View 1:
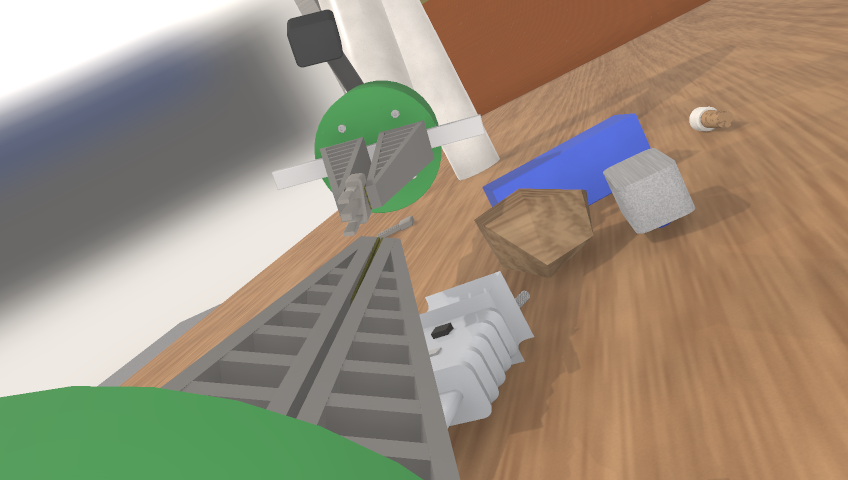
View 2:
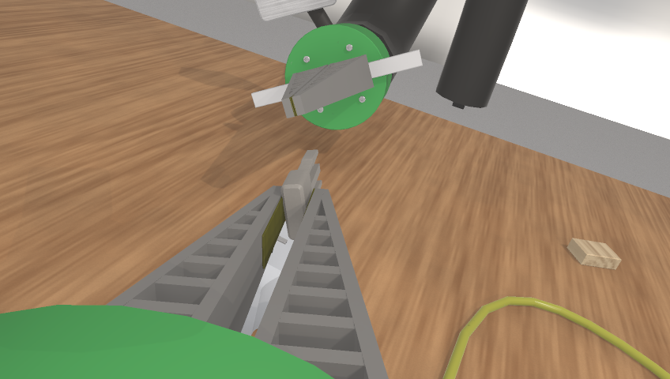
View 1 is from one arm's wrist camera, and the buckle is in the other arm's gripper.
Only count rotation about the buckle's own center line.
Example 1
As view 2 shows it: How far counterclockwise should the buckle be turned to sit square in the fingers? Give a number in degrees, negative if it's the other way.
-8
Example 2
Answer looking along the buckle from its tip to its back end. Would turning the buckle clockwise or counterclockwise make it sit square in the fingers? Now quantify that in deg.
counterclockwise, 8°
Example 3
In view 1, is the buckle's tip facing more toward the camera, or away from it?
toward
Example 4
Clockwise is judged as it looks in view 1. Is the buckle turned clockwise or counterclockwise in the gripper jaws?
clockwise
